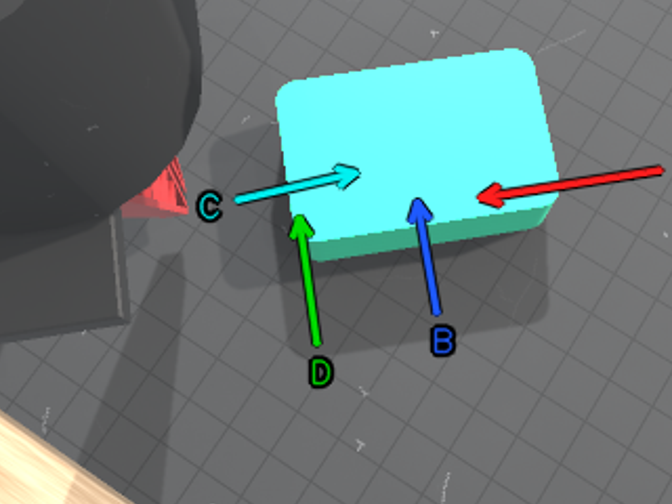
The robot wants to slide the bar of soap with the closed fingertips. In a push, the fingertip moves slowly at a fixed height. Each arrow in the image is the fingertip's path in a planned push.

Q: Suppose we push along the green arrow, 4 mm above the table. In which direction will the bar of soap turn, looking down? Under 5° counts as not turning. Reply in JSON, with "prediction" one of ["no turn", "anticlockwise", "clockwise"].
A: {"prediction": "clockwise"}
